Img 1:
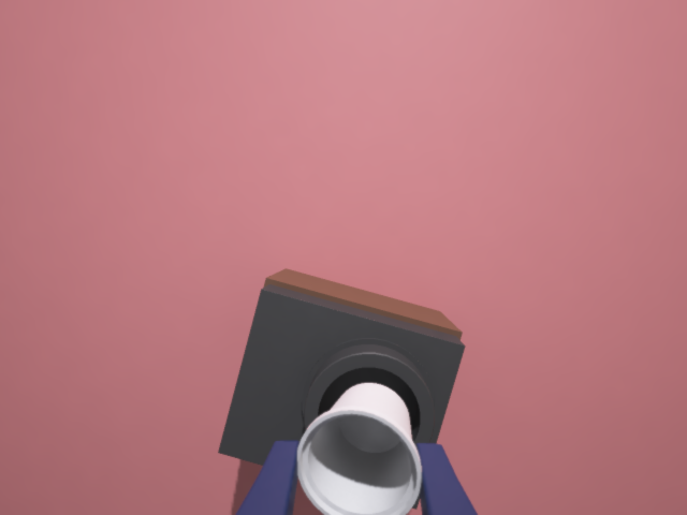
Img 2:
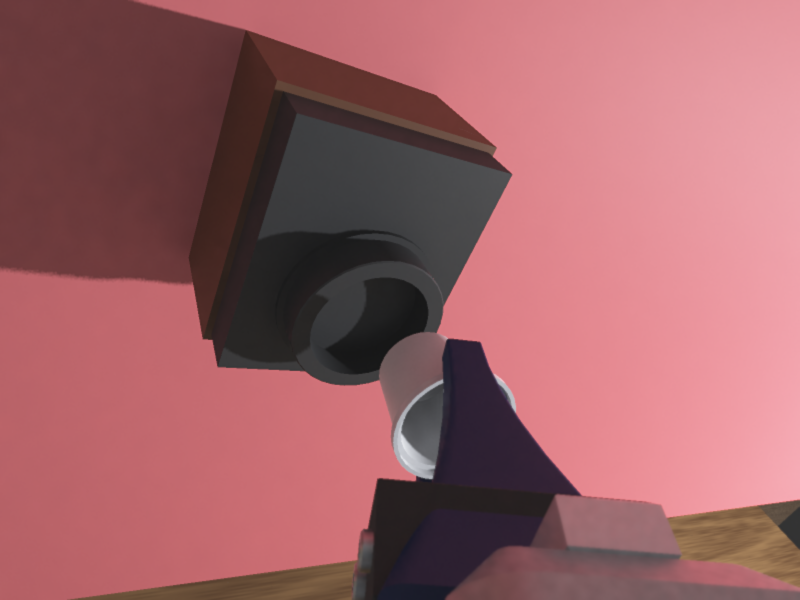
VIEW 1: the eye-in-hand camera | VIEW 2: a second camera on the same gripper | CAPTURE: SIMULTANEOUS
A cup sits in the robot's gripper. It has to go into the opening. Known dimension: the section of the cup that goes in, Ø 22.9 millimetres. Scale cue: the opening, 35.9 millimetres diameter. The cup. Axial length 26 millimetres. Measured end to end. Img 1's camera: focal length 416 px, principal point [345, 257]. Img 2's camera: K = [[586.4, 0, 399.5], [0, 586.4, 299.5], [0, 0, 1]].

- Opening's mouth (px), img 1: [368, 417]
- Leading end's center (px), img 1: [371, 418]
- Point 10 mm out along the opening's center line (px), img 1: [369, 431]
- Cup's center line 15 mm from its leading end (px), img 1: [363, 446]
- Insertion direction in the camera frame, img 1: [0.03, -0.06, 1.00]
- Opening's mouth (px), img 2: [371, 328]
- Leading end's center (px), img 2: [419, 368]
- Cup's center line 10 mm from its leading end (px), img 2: [432, 390]
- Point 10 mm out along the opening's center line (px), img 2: [382, 351]
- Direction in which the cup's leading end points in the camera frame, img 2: [-0.31, -0.45, 0.84]
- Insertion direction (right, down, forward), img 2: [-0.35, -0.60, 0.72]
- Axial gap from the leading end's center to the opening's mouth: 18.3 mm
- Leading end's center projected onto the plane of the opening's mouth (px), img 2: [396, 326]
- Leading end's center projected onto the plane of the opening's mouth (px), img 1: [370, 395]
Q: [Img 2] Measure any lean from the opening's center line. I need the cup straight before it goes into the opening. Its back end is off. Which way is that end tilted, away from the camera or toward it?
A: Toward the camera.
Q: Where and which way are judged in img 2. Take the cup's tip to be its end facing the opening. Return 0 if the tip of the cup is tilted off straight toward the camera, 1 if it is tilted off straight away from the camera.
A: 1
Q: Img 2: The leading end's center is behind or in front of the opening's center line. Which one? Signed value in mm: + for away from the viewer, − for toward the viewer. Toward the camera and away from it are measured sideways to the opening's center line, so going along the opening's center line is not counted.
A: 4.0
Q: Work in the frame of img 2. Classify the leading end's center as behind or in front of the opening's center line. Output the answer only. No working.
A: Behind
